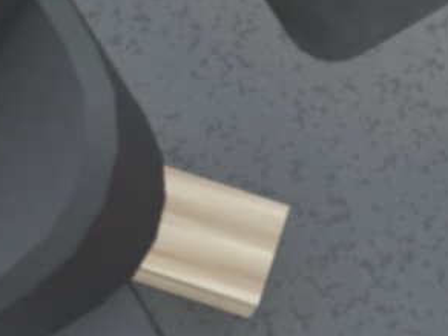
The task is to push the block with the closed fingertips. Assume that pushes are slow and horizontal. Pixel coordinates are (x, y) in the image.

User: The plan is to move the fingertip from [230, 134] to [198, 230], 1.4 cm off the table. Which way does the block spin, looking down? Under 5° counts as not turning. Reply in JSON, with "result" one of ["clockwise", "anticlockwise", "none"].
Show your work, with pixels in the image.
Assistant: In the image, it goes mostly down.
The center of mass is at [192, 240].
The push's line passes through the center of mass.
Pushing down, through the center of mass, slides it with almost no turn.
Answer: {"result": "none"}
